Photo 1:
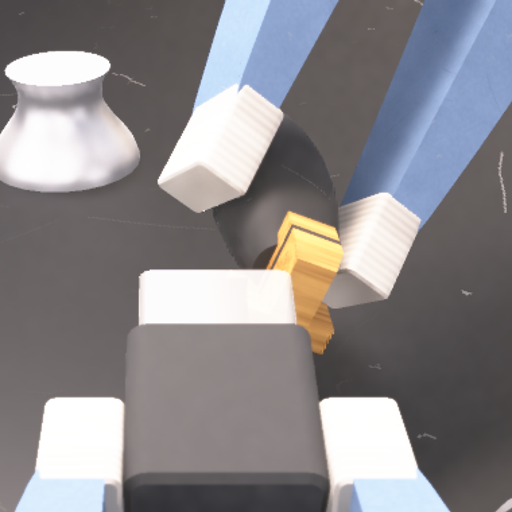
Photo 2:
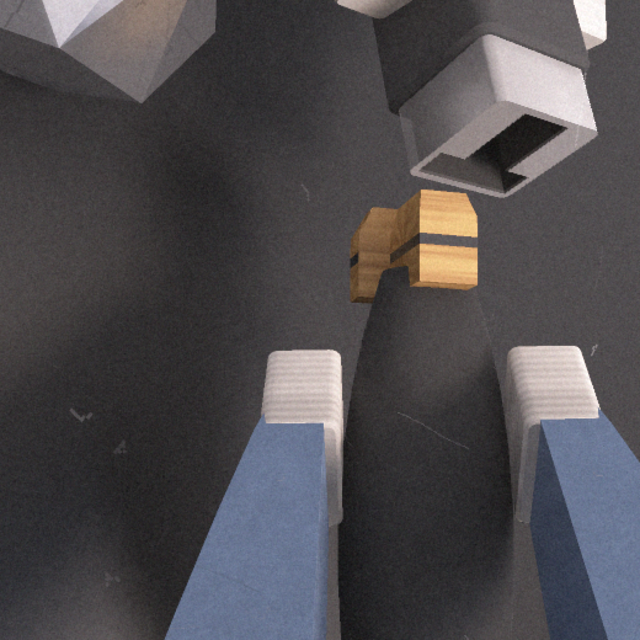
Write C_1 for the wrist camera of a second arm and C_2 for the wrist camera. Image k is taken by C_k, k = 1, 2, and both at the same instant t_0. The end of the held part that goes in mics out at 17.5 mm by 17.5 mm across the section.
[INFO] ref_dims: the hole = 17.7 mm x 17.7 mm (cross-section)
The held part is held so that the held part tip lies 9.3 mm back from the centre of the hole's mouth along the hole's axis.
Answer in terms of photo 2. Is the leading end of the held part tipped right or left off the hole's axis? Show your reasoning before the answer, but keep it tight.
Leading end at [426, 205]
50 mm back along its center line: [426, 564]
If it were straight, that would be at [492, 557]
The difference has a component of 72.5 px left
At about 7.69 px/mm, that's 72.5 / 7.69 = 9.4 mm
Its rear end leans asin(9.4 / 50) = 11° that way, so its leading end points right
So: Right
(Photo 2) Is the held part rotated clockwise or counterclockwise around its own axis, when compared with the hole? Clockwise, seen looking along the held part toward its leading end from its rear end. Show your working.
Across its leading end, its midline runs from [379, 200] to [471, 209]
Matched to the hole, that would run from [388, 196] to [462, 213]
So it's rolled about 21° counterclockwise
So: Counterclockwise
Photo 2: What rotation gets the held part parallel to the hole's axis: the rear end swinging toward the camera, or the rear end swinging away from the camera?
Toward
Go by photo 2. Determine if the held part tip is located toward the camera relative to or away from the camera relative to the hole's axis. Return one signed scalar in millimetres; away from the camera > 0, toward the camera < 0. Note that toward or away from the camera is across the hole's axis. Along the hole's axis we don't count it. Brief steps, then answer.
Photo 2: leading end at [426, 205], hole at [502, 153]
Photo 1: leading end at [297, 303], hole at [212, 325]
Let g be the gap along the axis, d the offset away from photo 2's camera, and s the offset to the right in photo 2
s ≈ -12.3 mm
In photo 2 it looks 4.4 mm out along the axis: 0.87 g + 0.49 d + 0.02 s = 4.4
In photo 1 it looks 2.7 mm out along the axis: 0.7 g - 0.44 d + 0.56 s = 2.7
Solving: g = 9.3 mm, d = -7.0 mm
So: -7.0
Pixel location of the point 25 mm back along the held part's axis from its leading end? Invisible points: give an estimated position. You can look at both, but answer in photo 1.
[281, 235]
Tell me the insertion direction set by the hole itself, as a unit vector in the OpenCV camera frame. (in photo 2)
[-0.14, -0.93, 0.34]
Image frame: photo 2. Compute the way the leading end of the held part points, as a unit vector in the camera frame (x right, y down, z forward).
[0.01, -0.99, 0.14]
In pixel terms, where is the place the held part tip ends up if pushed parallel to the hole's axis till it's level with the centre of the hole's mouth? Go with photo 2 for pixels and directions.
[415, 148]
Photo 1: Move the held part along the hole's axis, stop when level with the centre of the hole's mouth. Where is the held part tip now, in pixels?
[303, 346]
